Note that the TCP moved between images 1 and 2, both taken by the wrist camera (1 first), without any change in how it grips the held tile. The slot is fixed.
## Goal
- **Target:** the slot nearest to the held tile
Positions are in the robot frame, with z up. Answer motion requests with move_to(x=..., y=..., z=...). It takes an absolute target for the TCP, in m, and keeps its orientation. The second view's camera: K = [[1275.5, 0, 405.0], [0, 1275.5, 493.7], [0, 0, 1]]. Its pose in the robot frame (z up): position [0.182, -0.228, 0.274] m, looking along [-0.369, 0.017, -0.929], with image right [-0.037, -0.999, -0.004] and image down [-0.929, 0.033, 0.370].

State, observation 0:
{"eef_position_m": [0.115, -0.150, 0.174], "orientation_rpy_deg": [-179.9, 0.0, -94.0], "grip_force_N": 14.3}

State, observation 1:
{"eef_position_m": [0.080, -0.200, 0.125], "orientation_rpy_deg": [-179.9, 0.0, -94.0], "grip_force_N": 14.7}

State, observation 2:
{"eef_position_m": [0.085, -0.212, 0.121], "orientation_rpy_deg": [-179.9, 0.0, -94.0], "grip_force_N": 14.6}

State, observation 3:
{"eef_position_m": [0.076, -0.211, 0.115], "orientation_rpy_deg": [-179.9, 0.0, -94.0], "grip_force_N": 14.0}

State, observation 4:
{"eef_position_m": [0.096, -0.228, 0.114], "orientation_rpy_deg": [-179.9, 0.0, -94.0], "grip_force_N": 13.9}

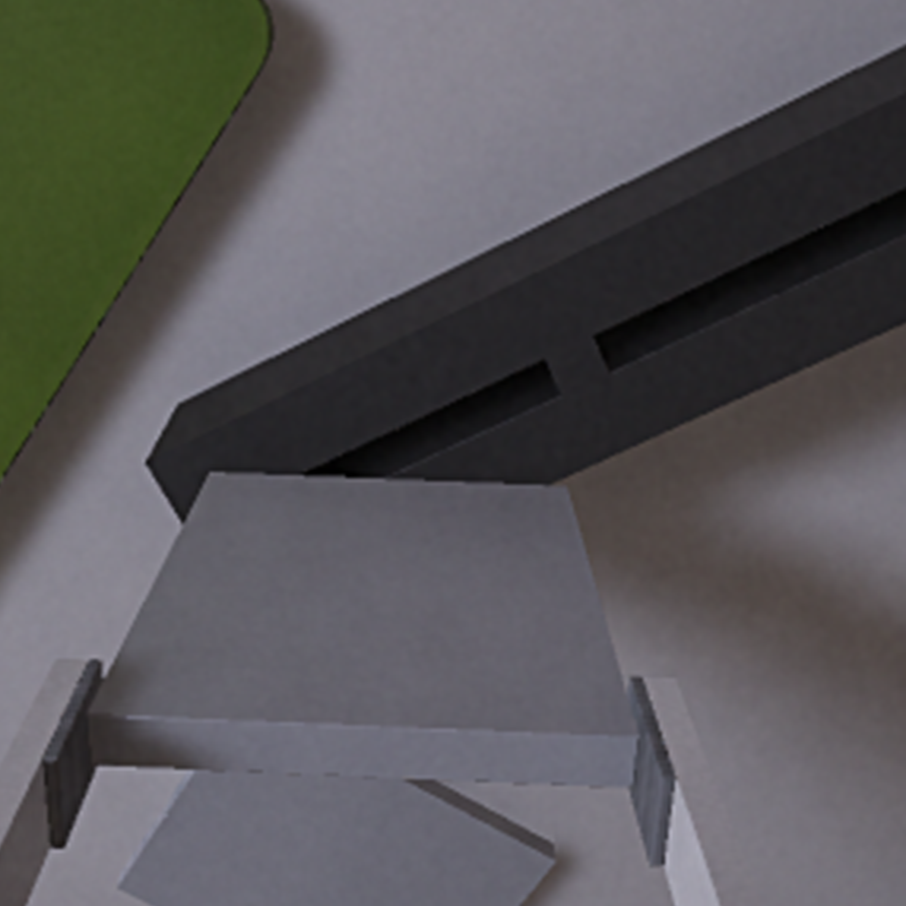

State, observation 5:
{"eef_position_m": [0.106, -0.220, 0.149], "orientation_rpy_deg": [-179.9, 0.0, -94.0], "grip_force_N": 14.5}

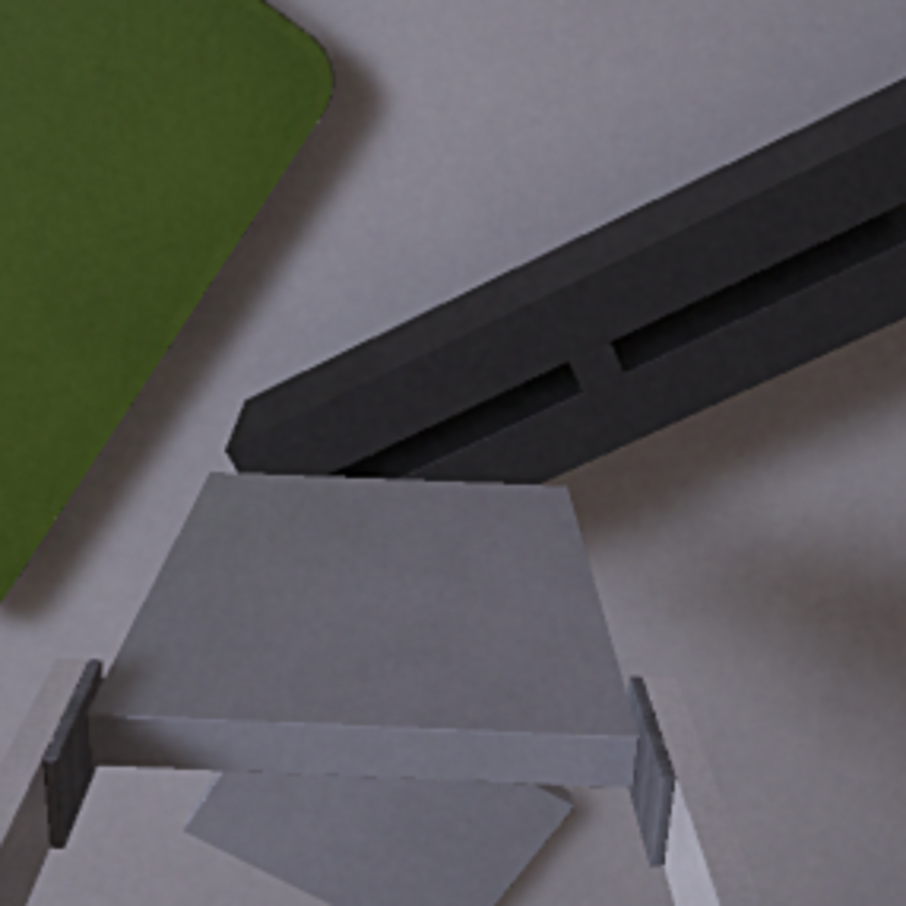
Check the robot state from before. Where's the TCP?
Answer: [0.106, -0.220, 0.149]
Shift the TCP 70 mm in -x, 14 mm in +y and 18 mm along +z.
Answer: move_to(x=0.036, y=-0.206, z=0.167)
